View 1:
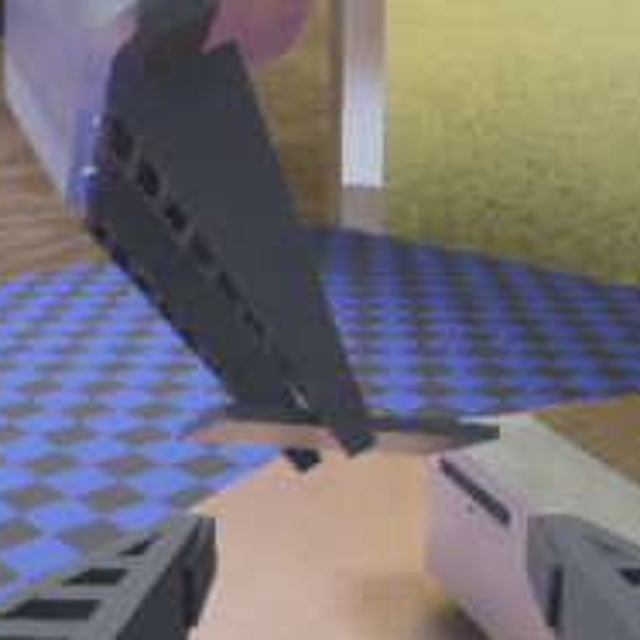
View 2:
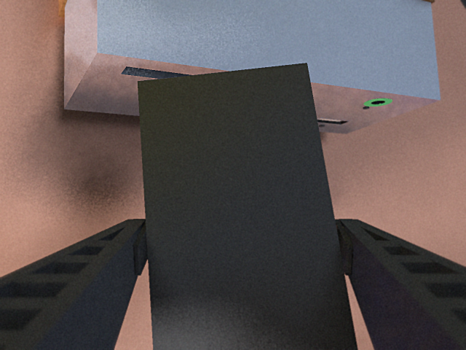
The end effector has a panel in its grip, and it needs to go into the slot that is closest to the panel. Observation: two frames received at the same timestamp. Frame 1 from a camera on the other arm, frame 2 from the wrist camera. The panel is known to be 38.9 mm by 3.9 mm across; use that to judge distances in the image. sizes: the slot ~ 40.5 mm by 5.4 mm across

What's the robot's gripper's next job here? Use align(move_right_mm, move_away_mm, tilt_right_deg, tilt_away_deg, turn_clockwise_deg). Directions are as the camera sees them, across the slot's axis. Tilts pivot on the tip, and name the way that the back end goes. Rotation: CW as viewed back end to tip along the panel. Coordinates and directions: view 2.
align(-5.3, 13.3, -4, 10, 27)
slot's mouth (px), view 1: [472, 490]
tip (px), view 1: [461, 441]
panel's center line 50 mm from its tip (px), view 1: [280, 428]
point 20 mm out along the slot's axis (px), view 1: [404, 501]
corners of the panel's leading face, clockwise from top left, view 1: [427, 442], [500, 424], [500, 440], [427, 456]
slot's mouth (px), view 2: [201, 80]
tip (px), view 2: [222, 75]
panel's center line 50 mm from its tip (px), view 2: [248, 294]
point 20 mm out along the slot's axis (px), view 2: [203, 156]
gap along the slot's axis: 3.7 mm
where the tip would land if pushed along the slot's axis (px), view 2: [222, 60]
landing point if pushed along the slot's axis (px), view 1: [474, 439]
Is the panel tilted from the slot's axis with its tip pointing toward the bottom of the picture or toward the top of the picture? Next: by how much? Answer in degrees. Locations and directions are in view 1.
down, 10°
